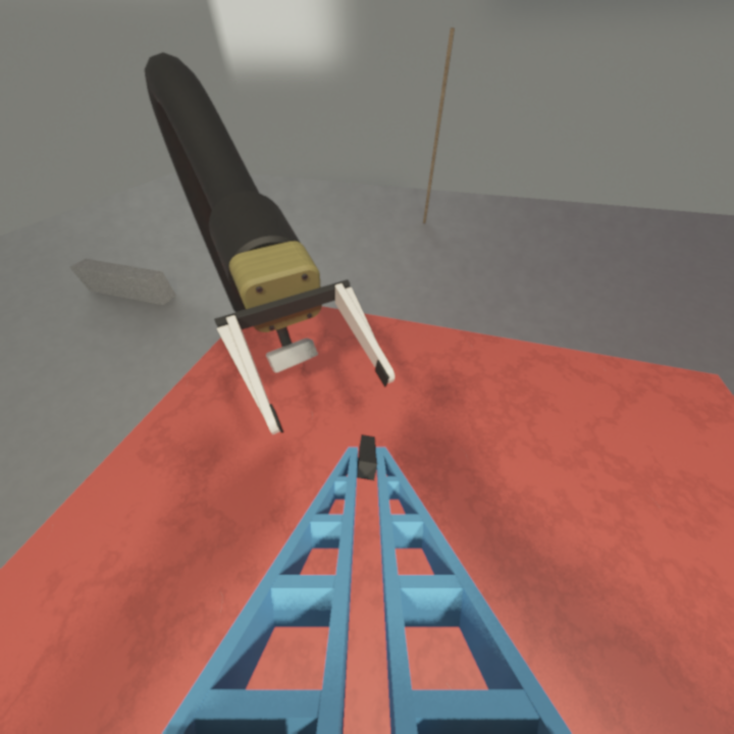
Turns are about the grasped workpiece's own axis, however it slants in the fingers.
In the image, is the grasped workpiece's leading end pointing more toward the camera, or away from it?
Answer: Away
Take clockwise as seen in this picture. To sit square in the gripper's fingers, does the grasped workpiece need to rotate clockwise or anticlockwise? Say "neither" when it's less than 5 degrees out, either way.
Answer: Anticlockwise
